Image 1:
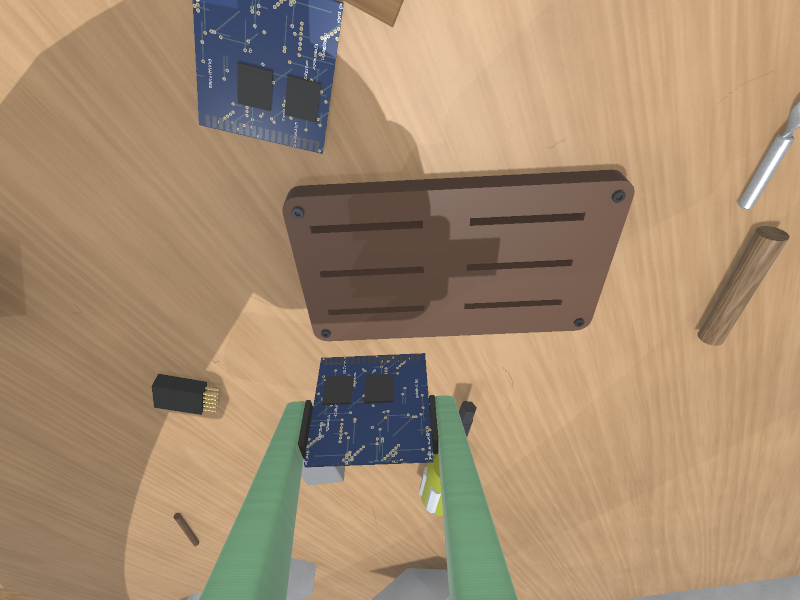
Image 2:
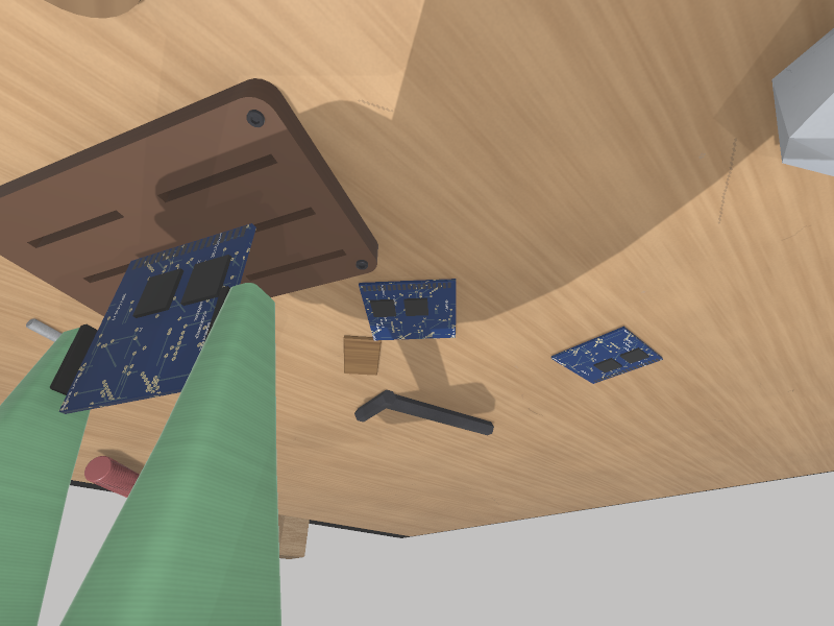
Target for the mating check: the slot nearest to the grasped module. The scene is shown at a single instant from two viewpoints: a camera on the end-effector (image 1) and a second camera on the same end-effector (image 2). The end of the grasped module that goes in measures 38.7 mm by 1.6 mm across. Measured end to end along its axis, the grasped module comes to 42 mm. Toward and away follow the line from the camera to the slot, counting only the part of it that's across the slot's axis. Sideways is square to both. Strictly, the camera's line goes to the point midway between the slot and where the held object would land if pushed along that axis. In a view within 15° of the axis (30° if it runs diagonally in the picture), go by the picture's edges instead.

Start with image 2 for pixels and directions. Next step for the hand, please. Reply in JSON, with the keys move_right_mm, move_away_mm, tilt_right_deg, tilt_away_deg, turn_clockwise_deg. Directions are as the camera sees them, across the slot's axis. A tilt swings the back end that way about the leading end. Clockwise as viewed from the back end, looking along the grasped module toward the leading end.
{"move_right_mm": -0.2, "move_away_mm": 0.3, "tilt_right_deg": 0, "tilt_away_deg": 0, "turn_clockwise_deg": 0}
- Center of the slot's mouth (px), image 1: [376, 310]
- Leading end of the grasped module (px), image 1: [373, 356]
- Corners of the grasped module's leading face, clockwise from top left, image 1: [321, 357], [424, 352], [425, 355], [322, 360]
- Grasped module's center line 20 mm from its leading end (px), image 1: [371, 401]
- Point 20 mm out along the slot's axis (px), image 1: [374, 345]
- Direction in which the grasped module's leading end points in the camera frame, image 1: [-0.02, -0.66, 0.75]
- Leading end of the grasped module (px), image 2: [191, 244]
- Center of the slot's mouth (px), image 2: [215, 179]
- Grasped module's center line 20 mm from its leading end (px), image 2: [165, 308]
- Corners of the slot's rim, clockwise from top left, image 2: [157, 195], [271, 153], [277, 162], [165, 202]
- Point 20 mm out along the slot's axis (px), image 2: [195, 229]
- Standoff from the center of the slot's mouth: 25.4 mm
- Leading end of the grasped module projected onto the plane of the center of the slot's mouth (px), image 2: [216, 179]
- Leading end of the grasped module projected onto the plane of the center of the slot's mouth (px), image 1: [375, 310]
